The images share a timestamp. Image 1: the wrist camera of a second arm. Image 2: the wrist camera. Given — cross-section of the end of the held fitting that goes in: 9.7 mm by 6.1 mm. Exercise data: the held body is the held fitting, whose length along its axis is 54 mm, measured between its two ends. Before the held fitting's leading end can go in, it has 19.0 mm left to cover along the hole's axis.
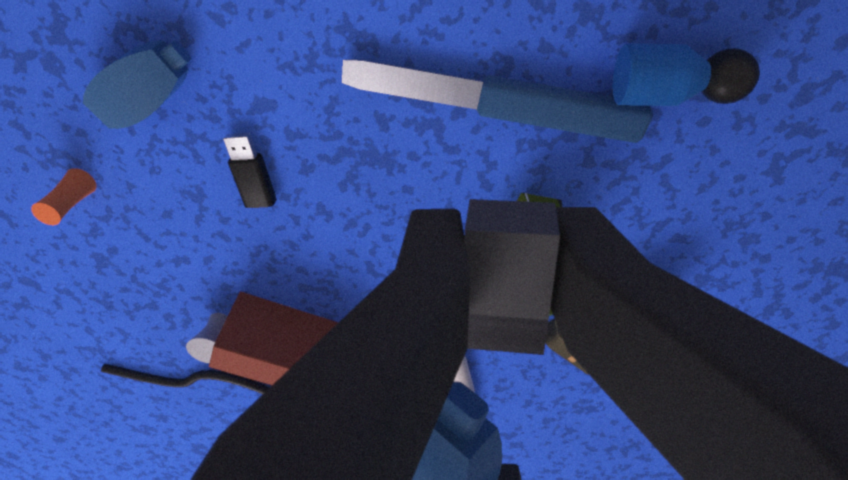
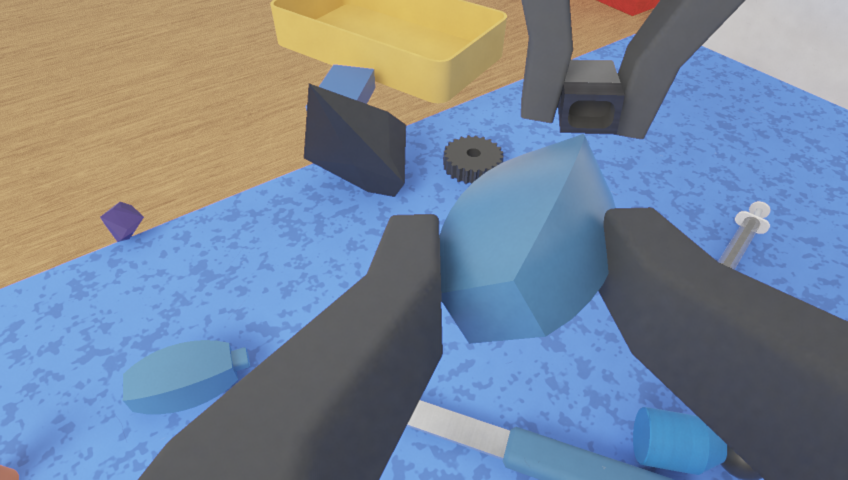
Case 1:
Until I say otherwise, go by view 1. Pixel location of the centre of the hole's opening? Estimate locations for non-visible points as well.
[503, 331]

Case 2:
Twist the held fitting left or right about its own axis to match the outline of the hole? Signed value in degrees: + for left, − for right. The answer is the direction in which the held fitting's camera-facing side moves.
-31

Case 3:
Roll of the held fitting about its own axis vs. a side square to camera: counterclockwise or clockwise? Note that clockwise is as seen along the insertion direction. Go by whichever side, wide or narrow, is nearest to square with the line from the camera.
Counterclockwise

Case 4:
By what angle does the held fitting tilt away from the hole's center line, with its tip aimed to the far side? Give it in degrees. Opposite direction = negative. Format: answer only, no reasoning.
-1

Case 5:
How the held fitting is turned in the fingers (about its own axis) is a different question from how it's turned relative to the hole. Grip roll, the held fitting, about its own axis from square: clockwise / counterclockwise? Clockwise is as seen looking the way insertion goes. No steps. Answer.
Counterclockwise

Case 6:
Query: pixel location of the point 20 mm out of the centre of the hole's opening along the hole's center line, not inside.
[497, 407]

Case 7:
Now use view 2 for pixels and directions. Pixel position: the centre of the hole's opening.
[591, 114]

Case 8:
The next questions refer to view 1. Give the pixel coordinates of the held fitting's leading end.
[466, 399]

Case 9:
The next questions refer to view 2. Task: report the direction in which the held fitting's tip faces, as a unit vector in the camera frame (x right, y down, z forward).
[0.42, -0.58, 0.70]

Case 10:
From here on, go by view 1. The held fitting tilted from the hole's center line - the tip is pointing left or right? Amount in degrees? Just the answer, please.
16 degrees right

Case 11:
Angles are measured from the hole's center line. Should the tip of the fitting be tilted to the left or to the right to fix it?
The tip should be tilted to the left.

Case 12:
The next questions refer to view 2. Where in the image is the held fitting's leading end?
[569, 151]

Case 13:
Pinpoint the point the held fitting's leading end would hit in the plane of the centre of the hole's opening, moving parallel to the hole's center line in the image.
[565, 115]

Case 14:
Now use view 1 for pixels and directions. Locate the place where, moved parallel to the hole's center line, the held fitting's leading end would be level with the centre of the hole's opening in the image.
[468, 327]

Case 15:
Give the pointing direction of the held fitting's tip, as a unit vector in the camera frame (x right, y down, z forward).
[0.25, -0.80, -0.54]

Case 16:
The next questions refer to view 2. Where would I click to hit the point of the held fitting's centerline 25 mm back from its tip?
[539, 212]

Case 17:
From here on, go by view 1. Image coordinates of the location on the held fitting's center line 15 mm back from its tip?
[446, 443]

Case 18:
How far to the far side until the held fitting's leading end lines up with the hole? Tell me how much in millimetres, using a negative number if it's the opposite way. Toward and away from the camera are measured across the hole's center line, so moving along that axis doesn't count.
-0.4

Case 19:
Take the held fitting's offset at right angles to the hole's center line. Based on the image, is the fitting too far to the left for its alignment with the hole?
Yes

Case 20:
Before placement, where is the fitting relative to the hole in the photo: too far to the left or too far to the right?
It's too far to the left.
